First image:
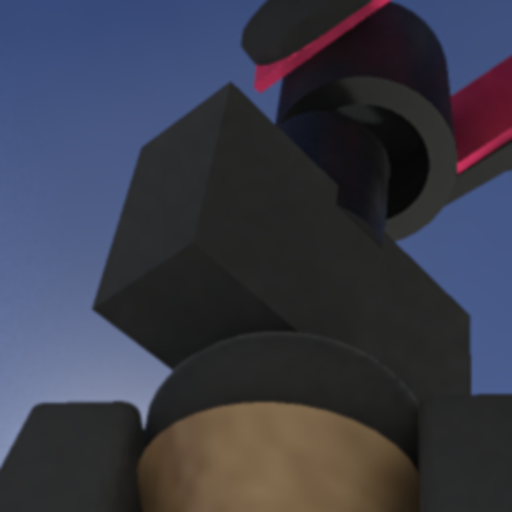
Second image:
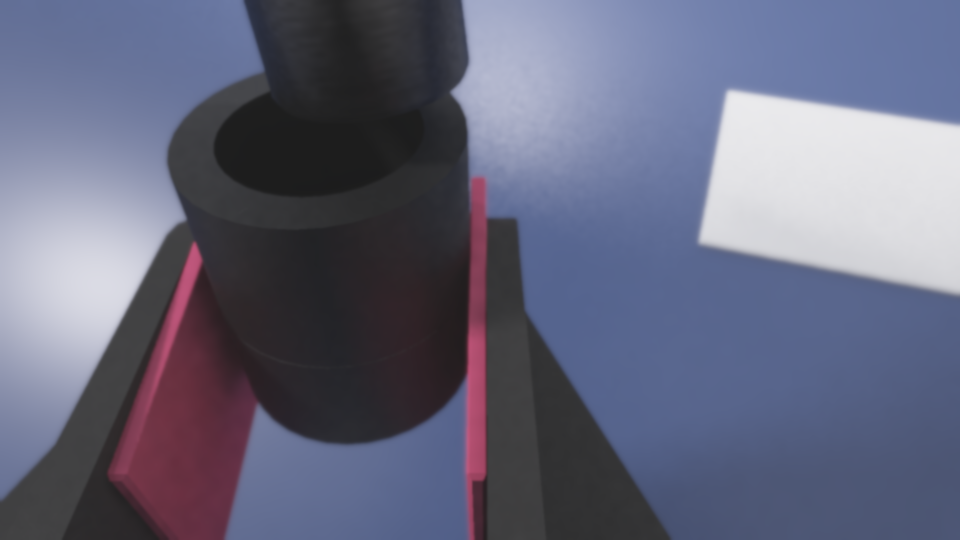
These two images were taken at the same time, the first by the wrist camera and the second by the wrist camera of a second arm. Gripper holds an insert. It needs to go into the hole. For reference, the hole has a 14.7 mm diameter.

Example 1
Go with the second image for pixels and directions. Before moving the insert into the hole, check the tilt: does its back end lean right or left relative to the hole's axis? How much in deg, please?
4° left
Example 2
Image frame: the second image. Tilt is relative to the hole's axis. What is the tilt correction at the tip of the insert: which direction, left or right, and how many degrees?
Left, 4°
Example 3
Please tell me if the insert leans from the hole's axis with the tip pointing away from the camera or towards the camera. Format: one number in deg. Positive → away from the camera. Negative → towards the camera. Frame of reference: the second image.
-9
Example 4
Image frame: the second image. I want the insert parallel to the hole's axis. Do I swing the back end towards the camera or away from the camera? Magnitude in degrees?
9° towards
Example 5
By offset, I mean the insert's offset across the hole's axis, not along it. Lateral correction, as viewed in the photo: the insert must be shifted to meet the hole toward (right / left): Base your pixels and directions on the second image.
Left
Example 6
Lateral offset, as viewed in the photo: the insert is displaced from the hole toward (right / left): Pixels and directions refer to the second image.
Right
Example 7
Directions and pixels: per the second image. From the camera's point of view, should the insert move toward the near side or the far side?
Toward the near side.
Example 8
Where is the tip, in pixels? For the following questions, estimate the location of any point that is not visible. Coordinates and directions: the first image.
(325, 163)
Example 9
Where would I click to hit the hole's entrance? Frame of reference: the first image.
(363, 165)
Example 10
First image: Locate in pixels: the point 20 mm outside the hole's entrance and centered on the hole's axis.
(361, 260)
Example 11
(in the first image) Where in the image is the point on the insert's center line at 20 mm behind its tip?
(309, 286)
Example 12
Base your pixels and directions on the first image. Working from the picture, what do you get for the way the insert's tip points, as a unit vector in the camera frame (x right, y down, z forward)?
[0.03, -0.73, 0.68]
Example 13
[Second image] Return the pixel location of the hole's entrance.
(320, 132)
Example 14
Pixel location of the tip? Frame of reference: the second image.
(372, 81)
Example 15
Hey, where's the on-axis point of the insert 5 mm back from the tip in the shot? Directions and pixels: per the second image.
(357, 9)
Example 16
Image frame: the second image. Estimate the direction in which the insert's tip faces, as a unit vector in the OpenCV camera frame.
[0.11, 0.80, 0.59]
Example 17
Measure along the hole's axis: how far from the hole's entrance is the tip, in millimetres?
2.6 mm
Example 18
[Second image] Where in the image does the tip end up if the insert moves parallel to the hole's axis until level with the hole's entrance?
(376, 113)
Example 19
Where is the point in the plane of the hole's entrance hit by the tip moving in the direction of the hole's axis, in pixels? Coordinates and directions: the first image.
(326, 152)
